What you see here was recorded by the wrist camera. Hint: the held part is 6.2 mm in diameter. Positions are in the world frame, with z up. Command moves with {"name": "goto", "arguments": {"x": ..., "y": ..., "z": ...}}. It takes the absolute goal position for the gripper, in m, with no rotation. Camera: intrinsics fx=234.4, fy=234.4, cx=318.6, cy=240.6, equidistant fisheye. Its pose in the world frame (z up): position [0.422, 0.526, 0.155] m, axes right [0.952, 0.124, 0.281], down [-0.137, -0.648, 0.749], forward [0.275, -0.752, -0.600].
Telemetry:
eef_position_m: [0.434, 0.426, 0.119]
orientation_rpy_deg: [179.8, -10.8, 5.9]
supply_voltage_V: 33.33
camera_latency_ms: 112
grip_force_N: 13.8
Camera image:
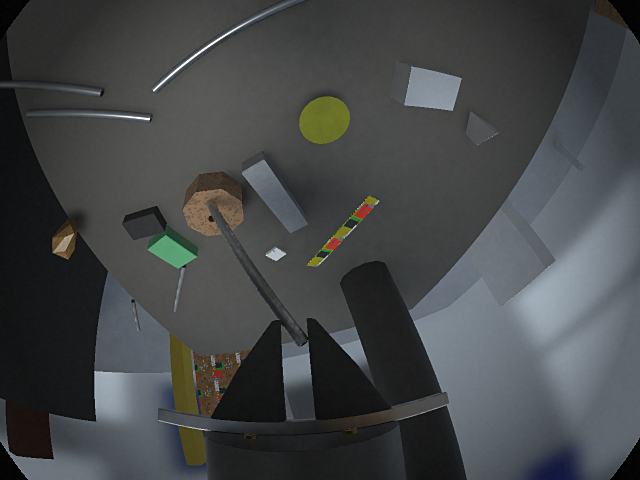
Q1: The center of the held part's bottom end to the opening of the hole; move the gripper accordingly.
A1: {"name": "goto", "arguments": {"x": 0.432, "y": 0.408, "z": 0.116}}
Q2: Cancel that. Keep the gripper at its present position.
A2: {"name": "goto", "arguments": {"x": 0.434, "y": 0.426, "z": 0.119}}
